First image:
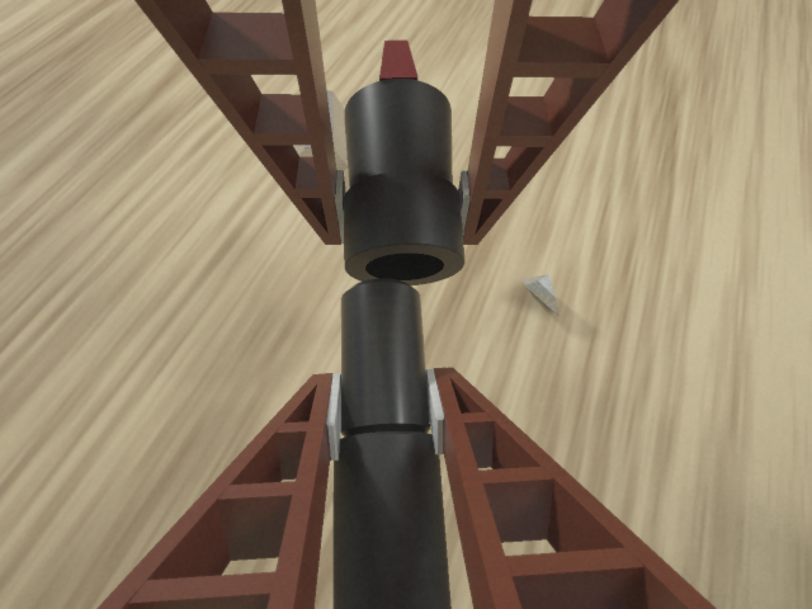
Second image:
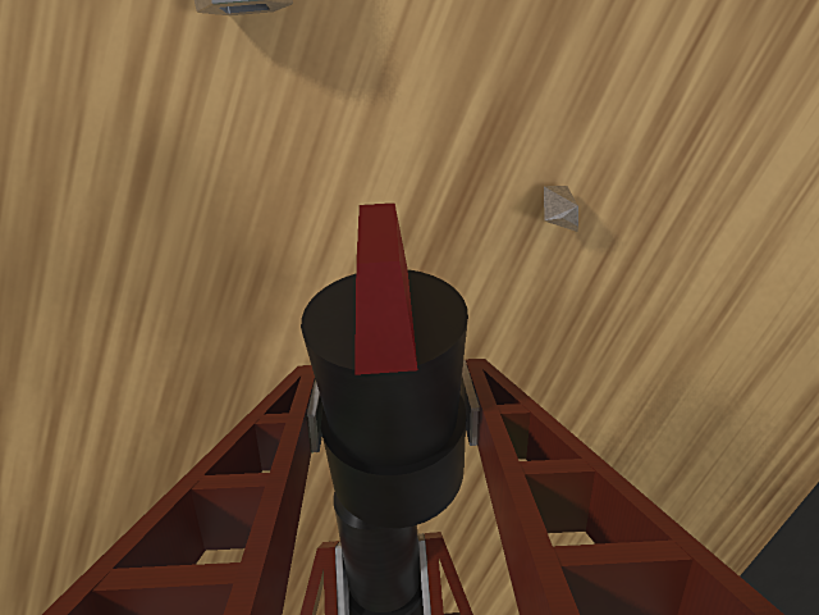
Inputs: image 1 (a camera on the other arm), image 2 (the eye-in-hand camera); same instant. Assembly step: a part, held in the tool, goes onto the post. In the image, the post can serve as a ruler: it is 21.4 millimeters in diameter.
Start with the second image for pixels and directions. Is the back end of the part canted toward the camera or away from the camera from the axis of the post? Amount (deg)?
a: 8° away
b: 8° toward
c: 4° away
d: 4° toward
b

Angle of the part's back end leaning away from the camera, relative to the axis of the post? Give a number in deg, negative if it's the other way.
-8

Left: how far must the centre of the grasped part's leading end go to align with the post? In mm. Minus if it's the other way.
6.8

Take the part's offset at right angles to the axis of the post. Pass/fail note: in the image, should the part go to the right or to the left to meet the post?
To the left
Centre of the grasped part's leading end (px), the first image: (404, 267)
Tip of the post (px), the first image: (380, 293)
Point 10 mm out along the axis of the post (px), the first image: (379, 260)
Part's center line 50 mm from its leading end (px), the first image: (397, 112)
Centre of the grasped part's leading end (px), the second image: (397, 466)
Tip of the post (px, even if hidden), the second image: (373, 489)
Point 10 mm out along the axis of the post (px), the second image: (369, 461)
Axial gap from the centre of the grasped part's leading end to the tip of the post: 7.4 mm
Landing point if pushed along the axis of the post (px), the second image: (399, 487)
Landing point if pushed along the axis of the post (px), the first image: (406, 292)
